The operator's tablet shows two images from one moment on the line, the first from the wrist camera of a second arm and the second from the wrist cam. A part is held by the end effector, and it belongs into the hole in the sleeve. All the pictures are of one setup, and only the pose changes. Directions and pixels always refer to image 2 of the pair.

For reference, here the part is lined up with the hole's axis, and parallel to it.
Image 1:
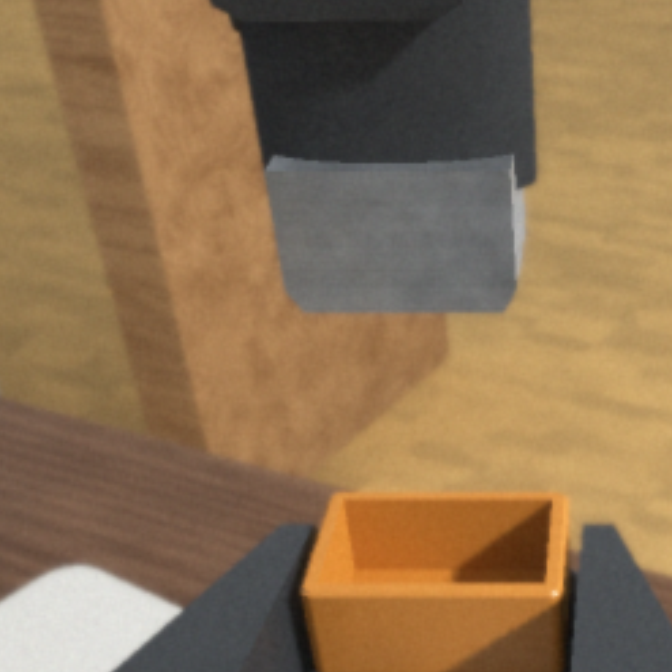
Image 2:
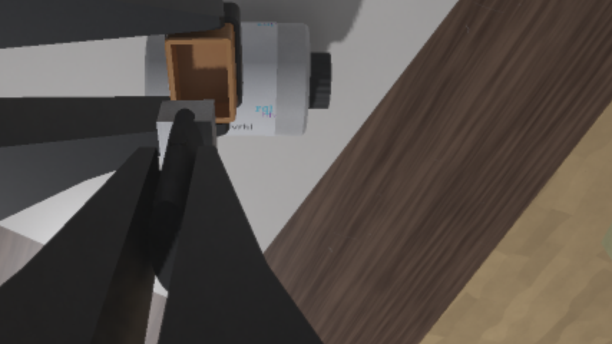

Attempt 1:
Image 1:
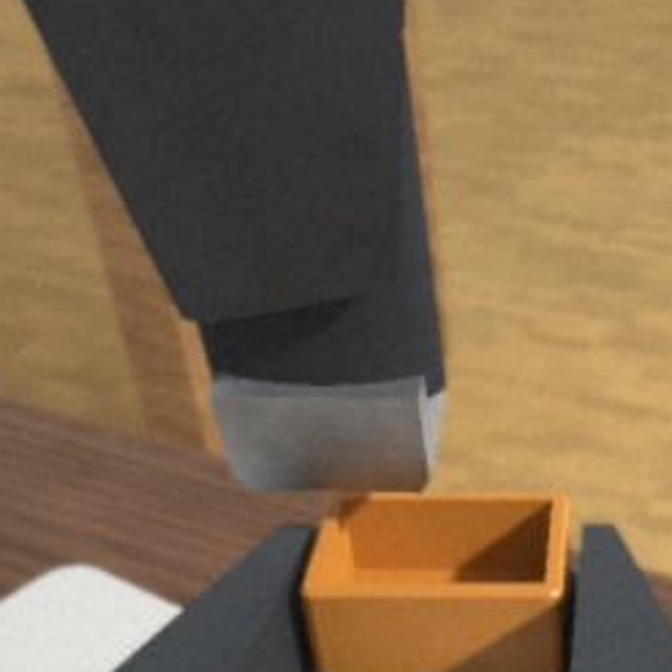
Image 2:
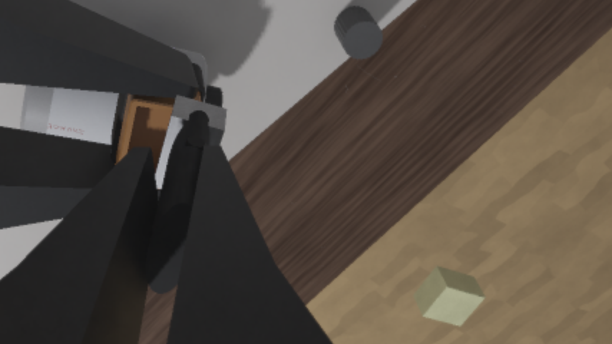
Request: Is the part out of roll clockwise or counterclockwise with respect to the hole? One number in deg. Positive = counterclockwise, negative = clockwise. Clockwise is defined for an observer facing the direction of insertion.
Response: -1
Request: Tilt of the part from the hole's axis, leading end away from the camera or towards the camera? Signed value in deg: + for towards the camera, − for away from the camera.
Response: -3
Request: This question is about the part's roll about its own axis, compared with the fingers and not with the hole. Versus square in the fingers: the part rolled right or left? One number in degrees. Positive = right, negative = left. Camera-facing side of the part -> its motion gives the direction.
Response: 19
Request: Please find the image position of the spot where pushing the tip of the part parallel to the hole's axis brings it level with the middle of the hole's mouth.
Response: (190, 119)

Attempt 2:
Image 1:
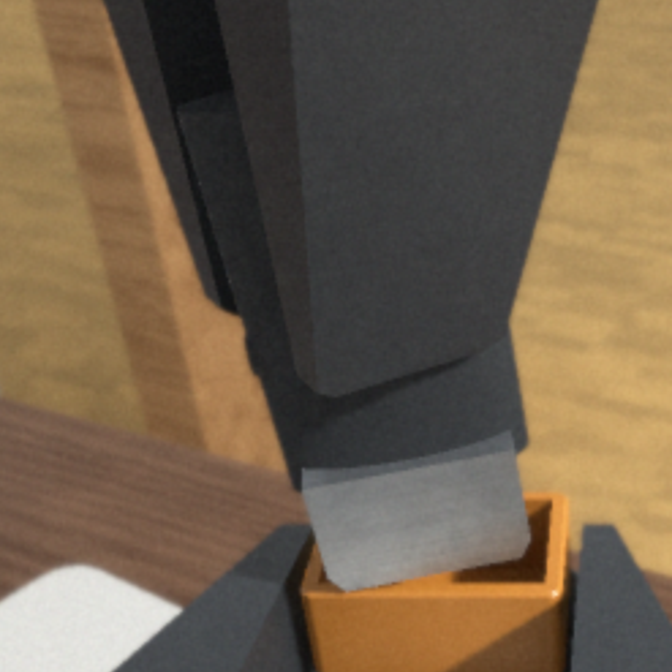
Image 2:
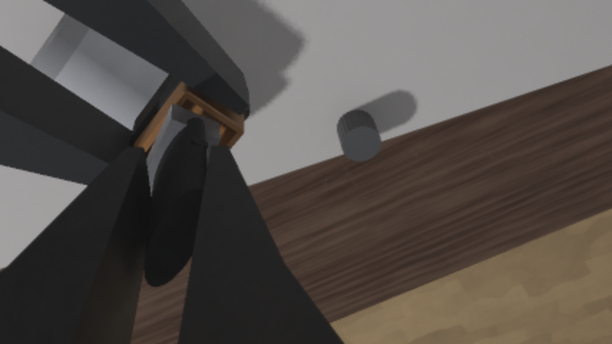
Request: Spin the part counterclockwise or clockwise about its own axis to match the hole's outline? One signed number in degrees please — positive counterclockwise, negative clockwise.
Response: -11
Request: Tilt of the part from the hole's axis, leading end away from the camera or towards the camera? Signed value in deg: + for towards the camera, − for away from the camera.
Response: -5
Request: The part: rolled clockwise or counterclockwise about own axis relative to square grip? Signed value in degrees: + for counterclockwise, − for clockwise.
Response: -28
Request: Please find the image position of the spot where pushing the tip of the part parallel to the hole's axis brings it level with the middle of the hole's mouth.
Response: (179, 141)

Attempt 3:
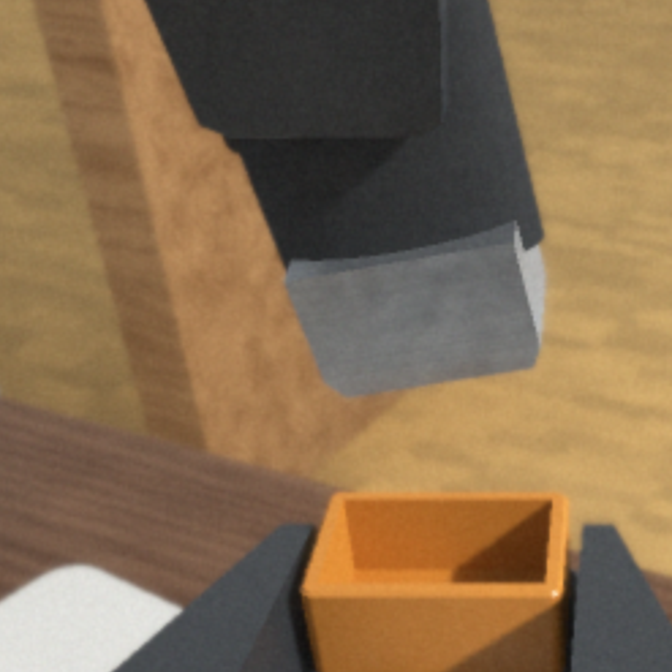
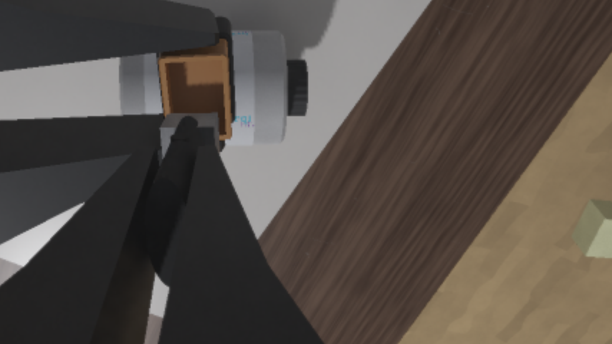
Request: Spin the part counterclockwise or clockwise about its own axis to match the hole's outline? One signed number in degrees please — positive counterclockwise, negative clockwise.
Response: 0
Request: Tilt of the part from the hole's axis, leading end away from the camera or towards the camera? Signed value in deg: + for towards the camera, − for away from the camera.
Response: -10
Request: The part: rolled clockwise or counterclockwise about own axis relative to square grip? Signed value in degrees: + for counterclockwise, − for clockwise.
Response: 0
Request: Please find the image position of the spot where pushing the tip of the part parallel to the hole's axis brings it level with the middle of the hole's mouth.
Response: (197, 108)

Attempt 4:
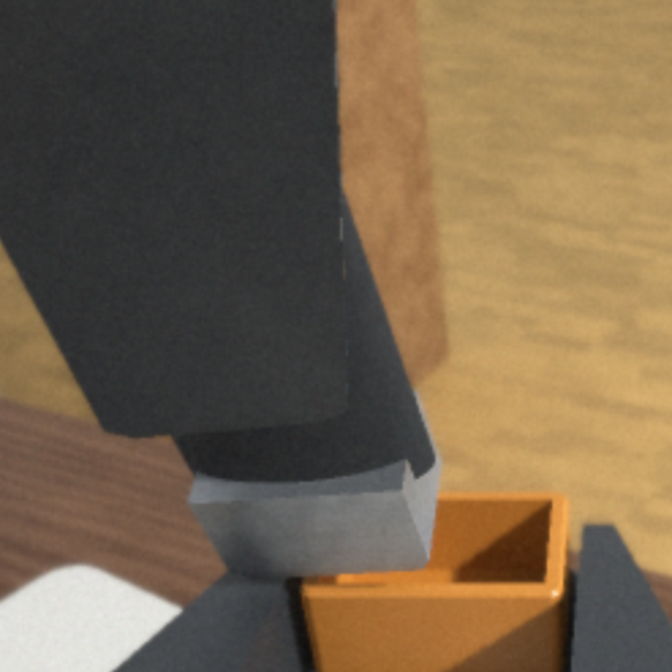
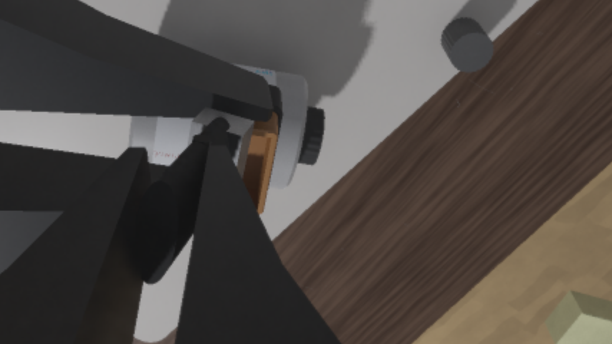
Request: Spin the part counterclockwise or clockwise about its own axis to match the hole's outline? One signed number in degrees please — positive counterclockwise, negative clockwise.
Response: 2
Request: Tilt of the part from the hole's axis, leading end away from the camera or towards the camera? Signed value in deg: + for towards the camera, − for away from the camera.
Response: -8
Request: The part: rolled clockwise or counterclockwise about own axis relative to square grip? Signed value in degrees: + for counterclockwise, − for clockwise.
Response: -13
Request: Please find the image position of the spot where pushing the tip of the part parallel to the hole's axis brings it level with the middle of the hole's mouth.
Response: (226, 140)
